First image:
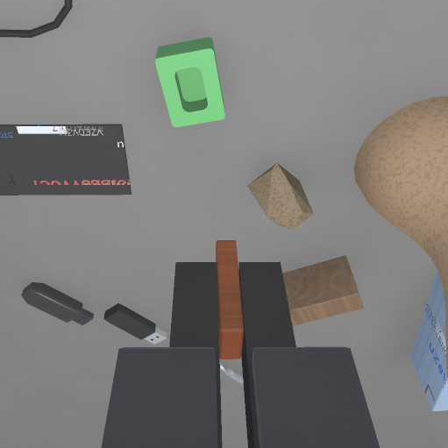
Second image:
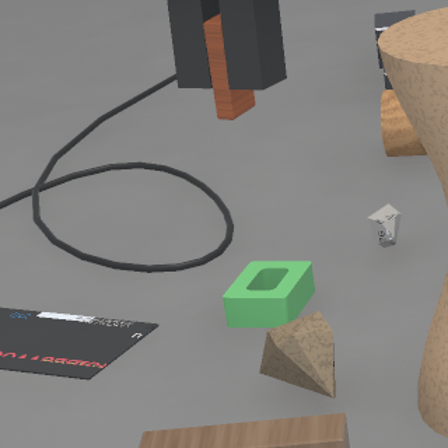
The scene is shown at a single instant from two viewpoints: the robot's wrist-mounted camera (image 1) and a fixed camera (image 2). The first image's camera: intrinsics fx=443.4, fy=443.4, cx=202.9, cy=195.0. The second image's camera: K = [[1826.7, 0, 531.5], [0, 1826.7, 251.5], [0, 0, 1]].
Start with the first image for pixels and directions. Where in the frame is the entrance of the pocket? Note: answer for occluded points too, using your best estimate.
(191, 90)

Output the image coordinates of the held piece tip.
(225, 254)

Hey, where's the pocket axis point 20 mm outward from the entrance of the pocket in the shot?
(191, 116)

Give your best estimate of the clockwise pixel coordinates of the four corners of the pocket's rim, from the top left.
(173, 70), (200, 65), (209, 108), (183, 113)

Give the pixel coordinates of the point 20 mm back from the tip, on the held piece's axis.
(228, 307)

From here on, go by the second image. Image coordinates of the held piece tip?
(236, 113)

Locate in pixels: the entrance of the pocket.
(267, 279)

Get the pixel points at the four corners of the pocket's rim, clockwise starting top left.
(261, 267), (290, 268), (273, 290), (244, 290)

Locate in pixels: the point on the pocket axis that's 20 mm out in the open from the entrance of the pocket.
(260, 225)

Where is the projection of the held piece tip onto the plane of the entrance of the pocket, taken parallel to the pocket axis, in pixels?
(265, 307)

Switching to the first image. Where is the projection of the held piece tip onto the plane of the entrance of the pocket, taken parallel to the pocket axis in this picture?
(217, 135)

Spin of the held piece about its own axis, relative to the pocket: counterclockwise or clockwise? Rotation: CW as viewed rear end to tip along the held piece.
Clockwise

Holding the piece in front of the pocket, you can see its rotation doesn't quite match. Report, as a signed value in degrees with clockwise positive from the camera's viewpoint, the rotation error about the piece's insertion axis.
+10 degrees

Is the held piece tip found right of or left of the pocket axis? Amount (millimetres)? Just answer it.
Right, 11 mm

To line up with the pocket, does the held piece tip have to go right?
No

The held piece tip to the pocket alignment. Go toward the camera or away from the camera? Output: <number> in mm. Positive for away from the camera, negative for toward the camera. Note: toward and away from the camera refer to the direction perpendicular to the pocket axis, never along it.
-22

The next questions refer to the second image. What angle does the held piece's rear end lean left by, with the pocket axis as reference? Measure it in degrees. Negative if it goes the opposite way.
0

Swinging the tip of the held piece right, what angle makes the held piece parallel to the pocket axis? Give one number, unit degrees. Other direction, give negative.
0
